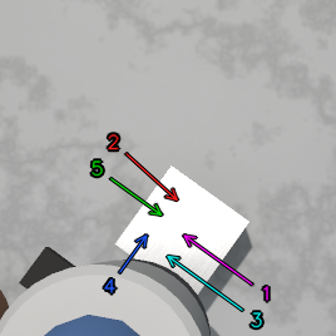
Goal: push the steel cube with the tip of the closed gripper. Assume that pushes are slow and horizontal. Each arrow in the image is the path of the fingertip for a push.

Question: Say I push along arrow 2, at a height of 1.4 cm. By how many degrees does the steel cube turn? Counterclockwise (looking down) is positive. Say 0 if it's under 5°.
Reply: -12
